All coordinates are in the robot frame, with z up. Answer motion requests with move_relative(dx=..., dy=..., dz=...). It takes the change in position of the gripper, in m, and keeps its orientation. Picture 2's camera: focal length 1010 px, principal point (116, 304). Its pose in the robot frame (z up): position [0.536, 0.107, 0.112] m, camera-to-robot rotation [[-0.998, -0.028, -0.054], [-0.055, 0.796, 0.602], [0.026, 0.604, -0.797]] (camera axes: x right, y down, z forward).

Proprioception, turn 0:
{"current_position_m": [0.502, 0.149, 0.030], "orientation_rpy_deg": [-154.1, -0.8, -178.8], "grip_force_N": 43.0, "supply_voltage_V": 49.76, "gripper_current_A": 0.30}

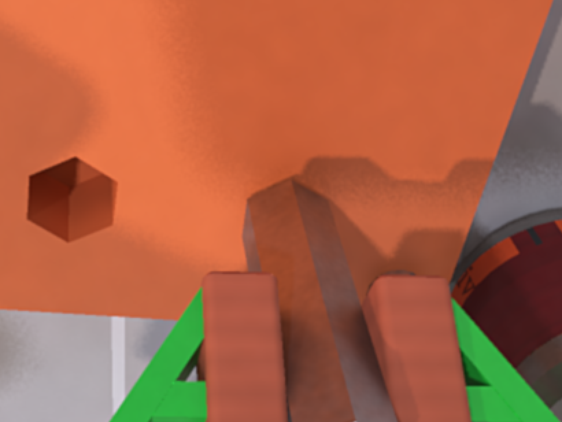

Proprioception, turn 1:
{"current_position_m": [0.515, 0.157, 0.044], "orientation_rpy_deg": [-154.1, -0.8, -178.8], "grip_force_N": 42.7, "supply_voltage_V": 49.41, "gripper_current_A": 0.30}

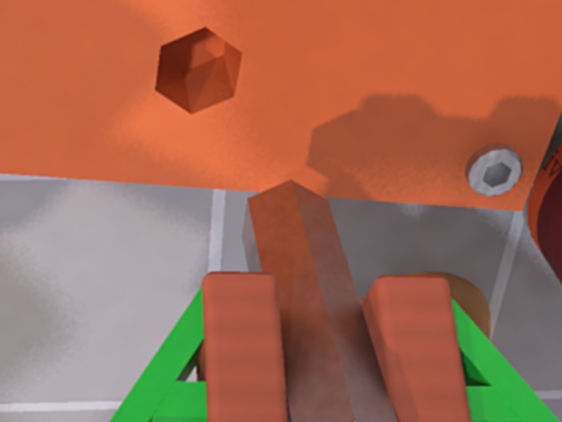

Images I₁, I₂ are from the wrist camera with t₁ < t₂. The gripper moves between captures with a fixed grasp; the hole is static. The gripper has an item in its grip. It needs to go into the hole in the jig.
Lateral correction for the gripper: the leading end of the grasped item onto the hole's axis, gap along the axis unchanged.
move_relative(dx=0.008, dy=-0.009, dz=0.000)
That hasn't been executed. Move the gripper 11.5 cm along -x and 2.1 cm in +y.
move_relative(dx=-0.115, dy=0.021, dz=0.000)
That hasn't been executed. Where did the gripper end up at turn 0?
[0.502, 0.149, 0.030]
